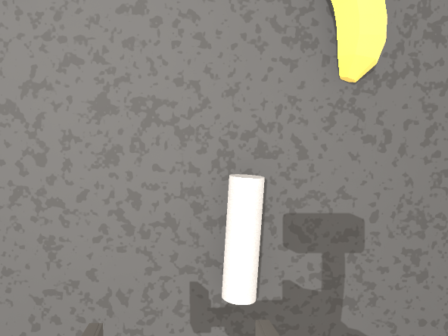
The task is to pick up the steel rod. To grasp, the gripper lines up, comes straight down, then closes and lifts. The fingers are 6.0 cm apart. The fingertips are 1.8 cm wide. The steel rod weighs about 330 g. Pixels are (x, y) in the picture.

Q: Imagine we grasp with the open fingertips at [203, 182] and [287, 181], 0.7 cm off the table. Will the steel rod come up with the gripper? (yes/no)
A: yes
